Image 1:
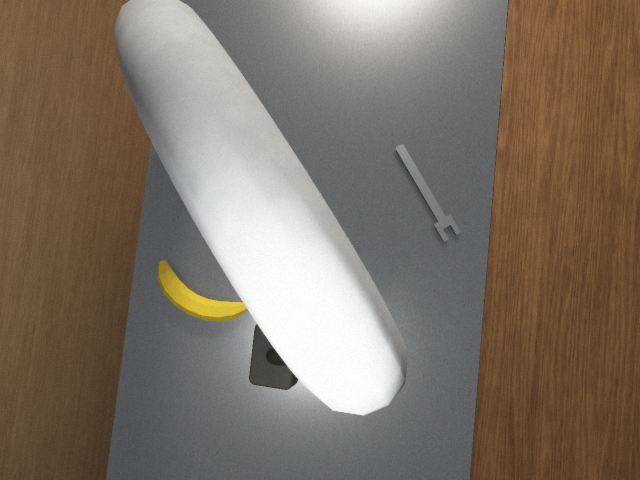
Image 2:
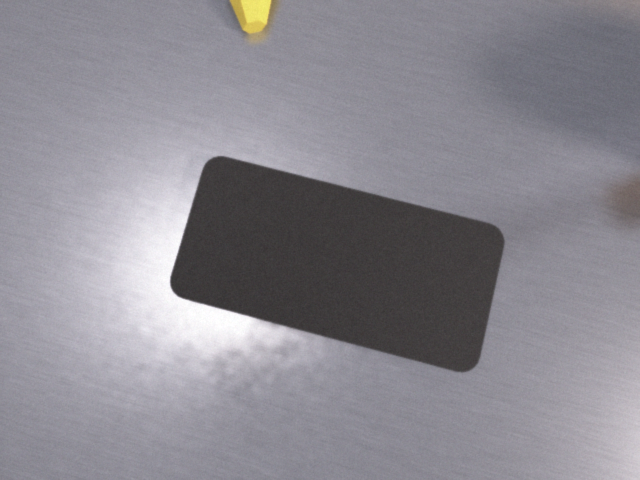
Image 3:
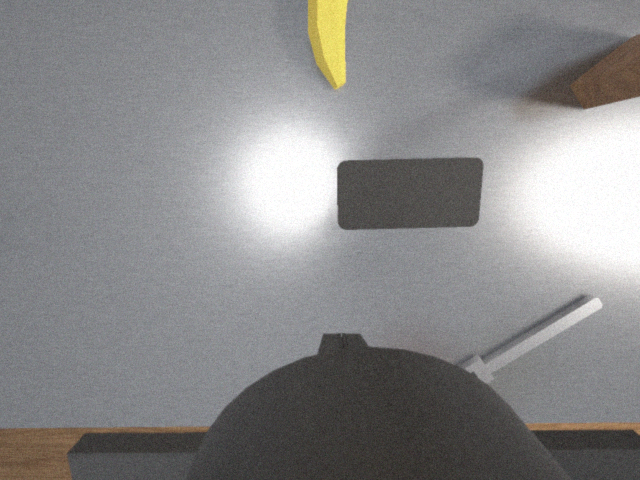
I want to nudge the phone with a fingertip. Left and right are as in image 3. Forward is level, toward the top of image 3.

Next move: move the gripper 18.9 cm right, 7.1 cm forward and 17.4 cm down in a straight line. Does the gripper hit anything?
No
